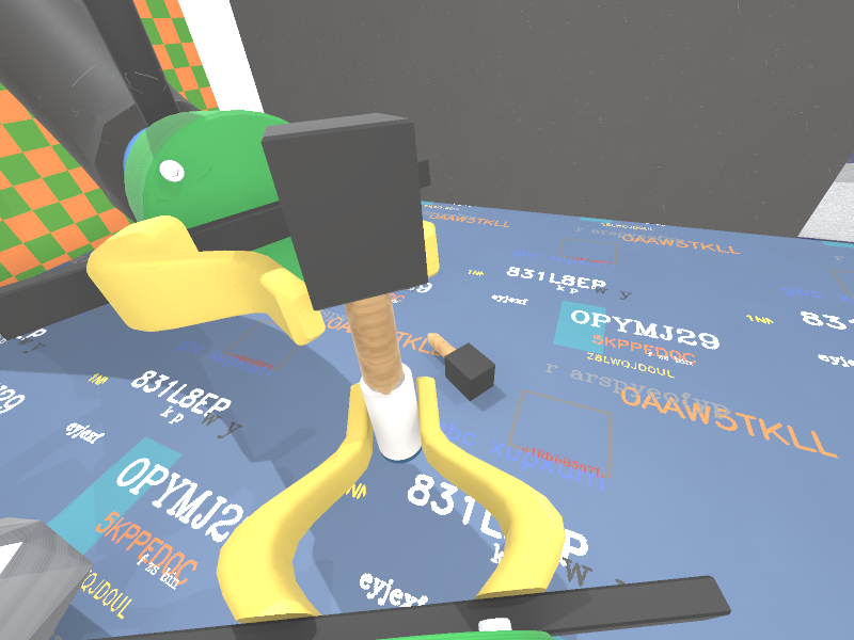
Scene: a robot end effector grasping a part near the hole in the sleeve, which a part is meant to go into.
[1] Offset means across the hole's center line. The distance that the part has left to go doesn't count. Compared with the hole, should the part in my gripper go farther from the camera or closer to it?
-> It should go farther from the camera.
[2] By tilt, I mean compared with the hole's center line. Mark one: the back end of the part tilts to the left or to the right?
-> right
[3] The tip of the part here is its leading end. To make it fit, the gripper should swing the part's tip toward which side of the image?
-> Right
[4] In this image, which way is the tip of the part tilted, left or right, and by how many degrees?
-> Left, 2 degrees
